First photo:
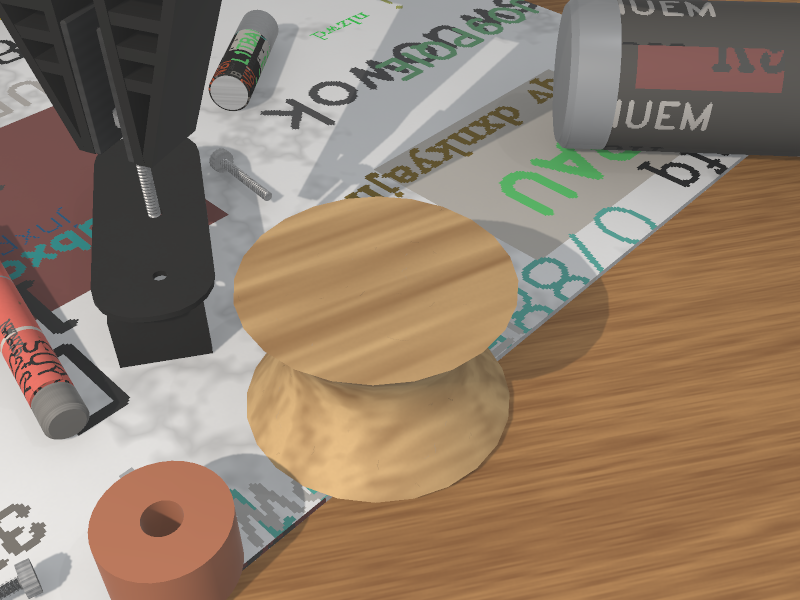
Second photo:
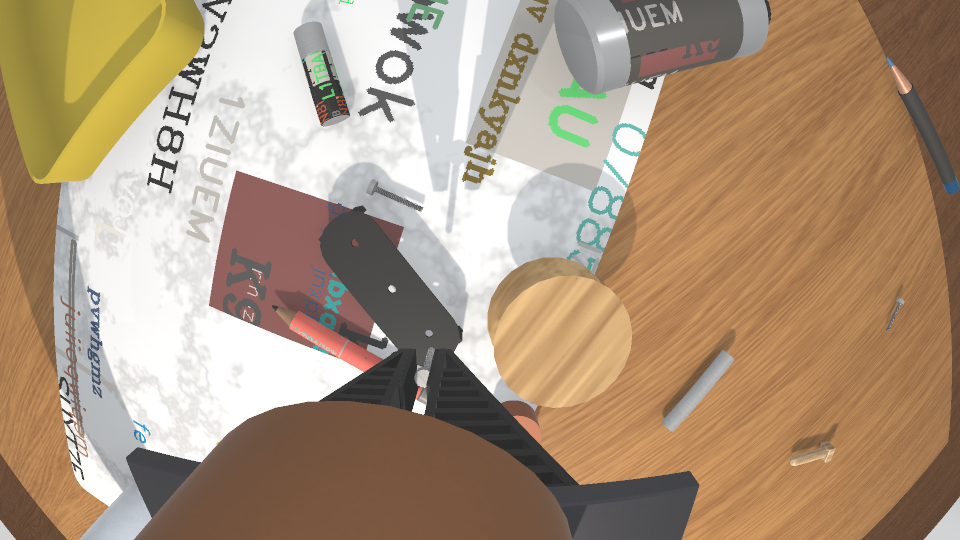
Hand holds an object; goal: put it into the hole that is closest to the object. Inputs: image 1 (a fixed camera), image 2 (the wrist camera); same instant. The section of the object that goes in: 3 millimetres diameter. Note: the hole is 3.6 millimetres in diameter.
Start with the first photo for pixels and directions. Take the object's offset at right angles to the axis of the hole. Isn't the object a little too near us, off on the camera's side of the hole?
Yes
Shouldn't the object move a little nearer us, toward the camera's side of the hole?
No
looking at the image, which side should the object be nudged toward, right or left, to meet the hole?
left
